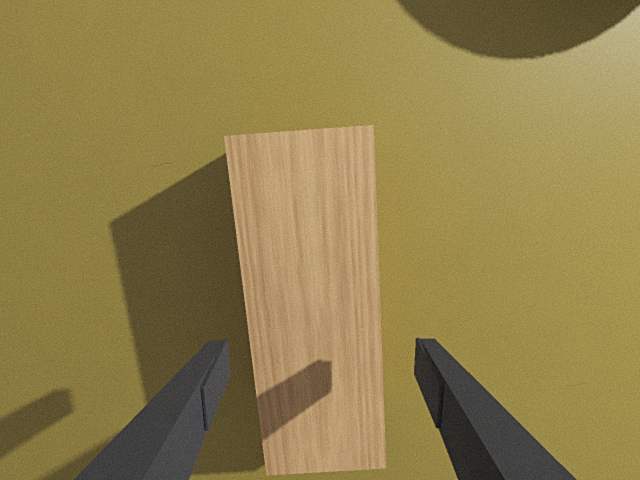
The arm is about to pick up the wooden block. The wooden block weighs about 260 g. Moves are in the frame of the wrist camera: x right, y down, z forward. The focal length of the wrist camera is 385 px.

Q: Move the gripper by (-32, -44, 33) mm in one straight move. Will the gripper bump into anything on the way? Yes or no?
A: Yes

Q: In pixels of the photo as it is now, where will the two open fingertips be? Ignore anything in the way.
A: (174, 232) and (323, 231)

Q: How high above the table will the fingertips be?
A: 35 mm

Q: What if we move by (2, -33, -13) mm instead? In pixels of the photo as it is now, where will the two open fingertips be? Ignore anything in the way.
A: (225, 265) and (430, 263)

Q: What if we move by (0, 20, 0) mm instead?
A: (229, 414) and (414, 413)
